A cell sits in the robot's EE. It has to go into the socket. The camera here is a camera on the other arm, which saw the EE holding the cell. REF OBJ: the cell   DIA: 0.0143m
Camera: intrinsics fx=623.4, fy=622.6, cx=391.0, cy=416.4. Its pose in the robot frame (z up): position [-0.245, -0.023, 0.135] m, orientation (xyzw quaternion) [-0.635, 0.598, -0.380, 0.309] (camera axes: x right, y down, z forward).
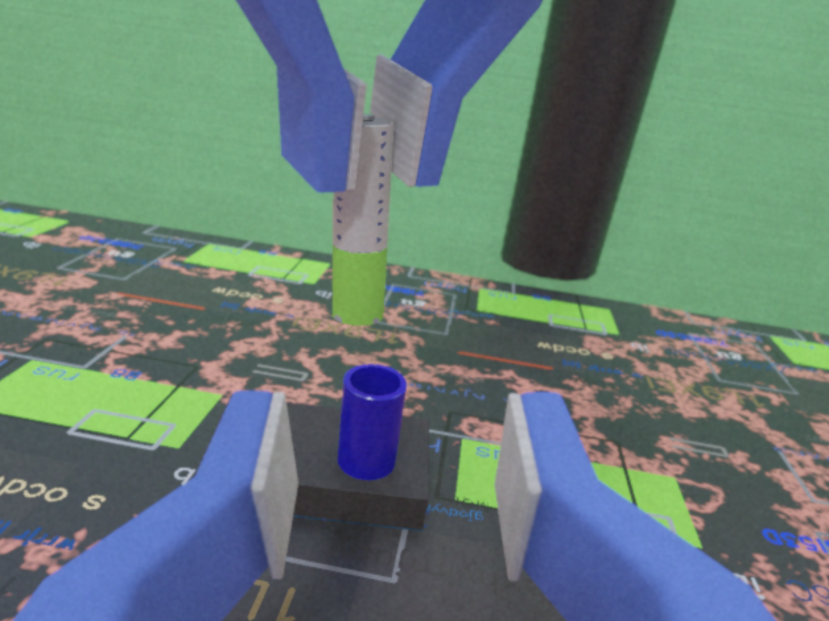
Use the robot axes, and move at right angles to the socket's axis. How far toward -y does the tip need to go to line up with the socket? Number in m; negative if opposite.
0.0068
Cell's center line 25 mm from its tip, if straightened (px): x=365, y=229
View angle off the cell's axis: 66°
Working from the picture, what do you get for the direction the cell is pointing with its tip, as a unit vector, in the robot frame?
[0.02, -0.06, -1.00]
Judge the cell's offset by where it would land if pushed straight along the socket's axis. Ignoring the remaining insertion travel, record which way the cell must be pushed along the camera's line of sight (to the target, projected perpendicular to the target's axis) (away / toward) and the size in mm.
Toward, 1.4 mm
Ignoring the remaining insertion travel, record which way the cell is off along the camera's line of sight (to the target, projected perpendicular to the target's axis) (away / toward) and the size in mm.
Away, 1.4 mm
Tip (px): x=358, y=316
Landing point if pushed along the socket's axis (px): x=352, y=375
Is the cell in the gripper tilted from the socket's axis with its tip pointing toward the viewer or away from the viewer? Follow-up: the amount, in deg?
4° toward
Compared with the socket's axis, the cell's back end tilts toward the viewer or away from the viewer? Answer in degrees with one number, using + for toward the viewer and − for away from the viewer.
-4
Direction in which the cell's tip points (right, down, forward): [-0.06, 0.84, 0.54]
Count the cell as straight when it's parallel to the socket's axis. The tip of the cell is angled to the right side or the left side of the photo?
It is angled to the right side.
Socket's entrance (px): x=375, y=380
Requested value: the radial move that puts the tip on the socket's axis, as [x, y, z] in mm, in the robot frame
[-1.5, -6.8, -0.1]
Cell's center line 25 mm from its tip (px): x=360, y=226
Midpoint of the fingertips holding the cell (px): x=360, y=169
